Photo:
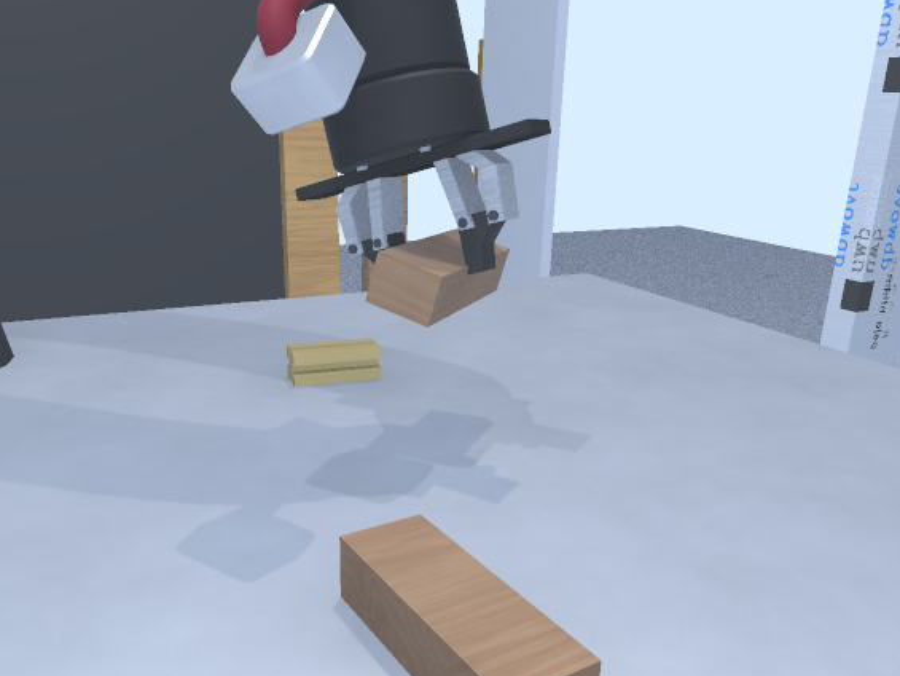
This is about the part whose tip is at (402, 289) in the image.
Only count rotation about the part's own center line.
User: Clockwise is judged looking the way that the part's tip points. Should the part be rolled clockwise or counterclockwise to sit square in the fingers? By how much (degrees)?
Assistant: clockwise, 32°

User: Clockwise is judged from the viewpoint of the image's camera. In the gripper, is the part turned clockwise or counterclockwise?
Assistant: clockwise

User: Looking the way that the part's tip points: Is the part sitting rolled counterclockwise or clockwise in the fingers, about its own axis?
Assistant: counterclockwise

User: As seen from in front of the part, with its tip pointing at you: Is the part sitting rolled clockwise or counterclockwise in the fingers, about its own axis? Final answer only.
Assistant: clockwise
